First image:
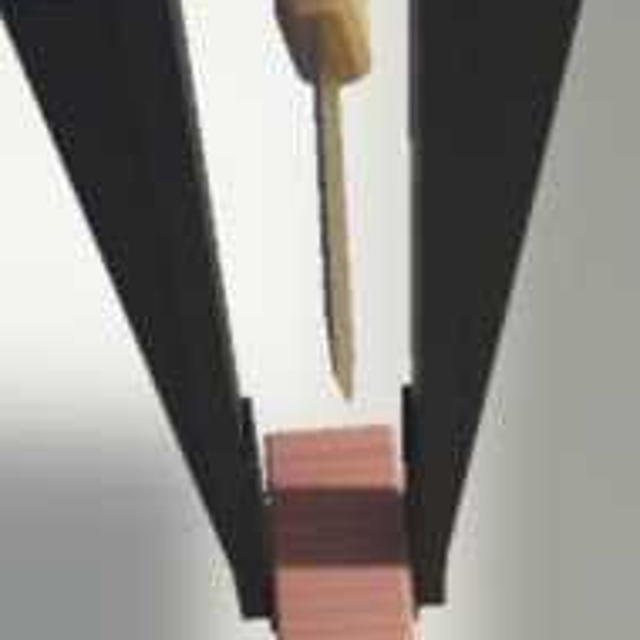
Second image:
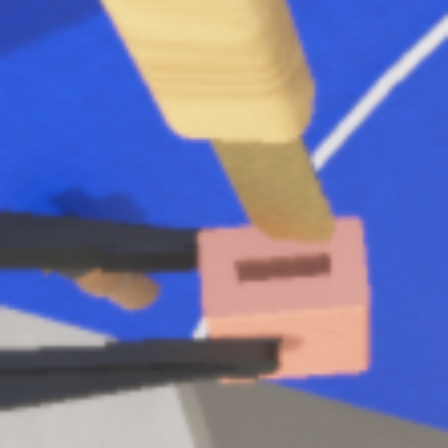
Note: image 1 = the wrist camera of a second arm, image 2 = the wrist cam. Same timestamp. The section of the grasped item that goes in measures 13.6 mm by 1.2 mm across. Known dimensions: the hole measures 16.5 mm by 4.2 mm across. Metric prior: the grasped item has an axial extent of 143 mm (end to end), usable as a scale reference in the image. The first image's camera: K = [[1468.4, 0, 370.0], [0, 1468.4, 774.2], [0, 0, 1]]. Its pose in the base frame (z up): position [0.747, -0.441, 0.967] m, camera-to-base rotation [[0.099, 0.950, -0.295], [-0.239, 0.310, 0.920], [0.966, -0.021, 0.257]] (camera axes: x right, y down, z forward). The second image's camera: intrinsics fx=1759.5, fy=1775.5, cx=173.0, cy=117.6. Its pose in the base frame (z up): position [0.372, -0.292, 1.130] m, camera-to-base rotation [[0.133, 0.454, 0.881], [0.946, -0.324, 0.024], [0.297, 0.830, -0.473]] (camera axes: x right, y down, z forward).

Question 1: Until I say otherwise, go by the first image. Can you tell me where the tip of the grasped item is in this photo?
(342, 389)

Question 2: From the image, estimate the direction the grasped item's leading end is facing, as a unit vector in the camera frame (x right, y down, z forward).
[0.05, 0.98, -0.21]

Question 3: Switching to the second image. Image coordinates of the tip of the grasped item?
(300, 239)

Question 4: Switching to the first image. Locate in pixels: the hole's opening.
(333, 488)

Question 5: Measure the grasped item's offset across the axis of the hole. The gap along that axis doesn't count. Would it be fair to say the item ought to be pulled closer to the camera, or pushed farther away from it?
pulled

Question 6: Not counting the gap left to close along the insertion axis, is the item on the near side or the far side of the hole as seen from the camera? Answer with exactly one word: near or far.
far

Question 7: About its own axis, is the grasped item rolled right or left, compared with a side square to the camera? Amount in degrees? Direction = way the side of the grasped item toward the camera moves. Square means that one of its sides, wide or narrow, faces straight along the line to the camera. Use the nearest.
12° left

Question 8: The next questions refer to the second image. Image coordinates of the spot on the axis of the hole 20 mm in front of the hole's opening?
(278, 222)

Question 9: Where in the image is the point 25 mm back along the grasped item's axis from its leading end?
(275, 183)

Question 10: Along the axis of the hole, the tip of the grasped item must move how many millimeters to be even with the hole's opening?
17 mm

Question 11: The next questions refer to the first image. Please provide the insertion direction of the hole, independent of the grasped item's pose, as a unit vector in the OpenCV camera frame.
[0.08, 0.94, -0.33]

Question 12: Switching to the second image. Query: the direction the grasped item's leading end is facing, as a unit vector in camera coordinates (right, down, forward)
[0.21, 0.40, 0.89]

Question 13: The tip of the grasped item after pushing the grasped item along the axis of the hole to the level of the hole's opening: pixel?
(303, 278)

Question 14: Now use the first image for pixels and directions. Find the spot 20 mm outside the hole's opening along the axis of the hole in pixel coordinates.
(323, 359)

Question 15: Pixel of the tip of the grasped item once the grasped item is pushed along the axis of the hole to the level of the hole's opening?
(351, 500)

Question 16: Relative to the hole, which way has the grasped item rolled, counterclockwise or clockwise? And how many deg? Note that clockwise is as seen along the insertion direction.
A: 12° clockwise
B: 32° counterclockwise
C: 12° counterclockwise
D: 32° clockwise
A

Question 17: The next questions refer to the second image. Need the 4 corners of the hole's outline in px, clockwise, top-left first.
(234, 260), (329, 252), (331, 274), (236, 282)

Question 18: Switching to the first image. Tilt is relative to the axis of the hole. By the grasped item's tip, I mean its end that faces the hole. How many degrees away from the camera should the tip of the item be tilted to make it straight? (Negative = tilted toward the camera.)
-7°

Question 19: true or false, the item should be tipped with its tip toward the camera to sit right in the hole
true

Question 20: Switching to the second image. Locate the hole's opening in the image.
(282, 267)

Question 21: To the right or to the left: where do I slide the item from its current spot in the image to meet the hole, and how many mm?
To the left, 3 mm
